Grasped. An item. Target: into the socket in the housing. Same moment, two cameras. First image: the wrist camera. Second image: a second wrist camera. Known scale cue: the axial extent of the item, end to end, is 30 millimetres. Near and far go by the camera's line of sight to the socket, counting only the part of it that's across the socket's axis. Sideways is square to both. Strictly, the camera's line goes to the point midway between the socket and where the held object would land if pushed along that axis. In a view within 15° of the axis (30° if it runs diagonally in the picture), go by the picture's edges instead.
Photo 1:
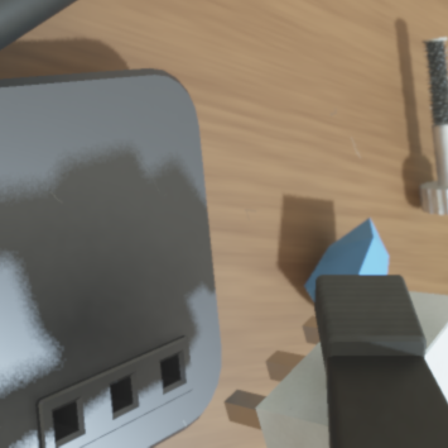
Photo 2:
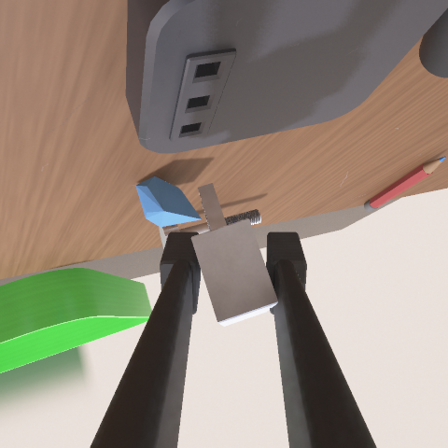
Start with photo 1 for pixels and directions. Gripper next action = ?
Turn the item 14 degrees clockwise, as seen from its tail end. Move the item 11 mm down in the image and 19 mm closer to the camera. Then push it straight in.
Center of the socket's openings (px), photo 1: (124,395)
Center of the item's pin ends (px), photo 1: (273,364)
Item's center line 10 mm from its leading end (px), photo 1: (320,374)
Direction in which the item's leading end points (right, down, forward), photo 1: [-0.74, 0.09, 0.67]
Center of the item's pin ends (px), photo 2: (208,201)
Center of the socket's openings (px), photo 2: (199,104)
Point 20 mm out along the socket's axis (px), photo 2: (227,185)
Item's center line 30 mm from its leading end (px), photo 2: (246,315)
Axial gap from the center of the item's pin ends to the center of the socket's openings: 16 mm
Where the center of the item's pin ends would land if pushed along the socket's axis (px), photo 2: (190,146)
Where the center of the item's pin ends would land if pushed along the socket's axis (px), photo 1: (207,351)
